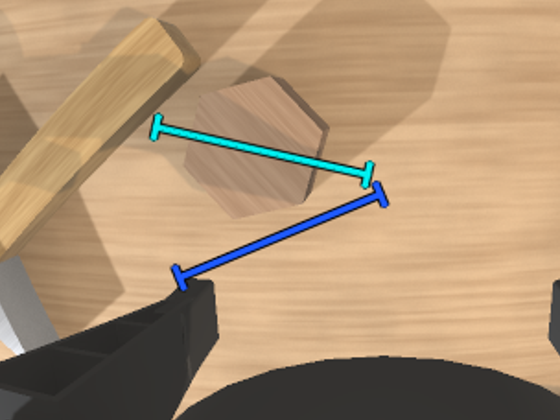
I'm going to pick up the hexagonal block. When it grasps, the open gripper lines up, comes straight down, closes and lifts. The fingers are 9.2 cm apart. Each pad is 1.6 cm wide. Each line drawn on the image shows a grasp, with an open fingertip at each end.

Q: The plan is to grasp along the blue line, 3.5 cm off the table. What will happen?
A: The fingers miss it, and close on air.
